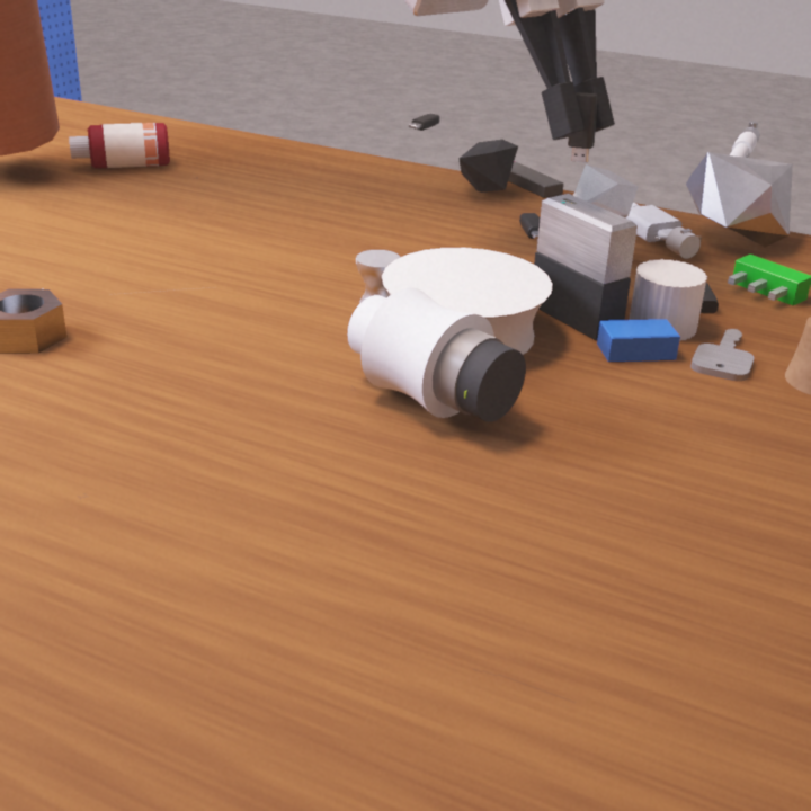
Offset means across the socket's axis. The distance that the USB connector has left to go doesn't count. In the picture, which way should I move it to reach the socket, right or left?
left
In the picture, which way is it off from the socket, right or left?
right
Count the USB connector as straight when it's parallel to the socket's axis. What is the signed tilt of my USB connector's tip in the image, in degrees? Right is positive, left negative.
3°
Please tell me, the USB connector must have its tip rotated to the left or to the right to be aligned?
To the left.
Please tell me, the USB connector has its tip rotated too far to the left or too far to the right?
Too far to the right.
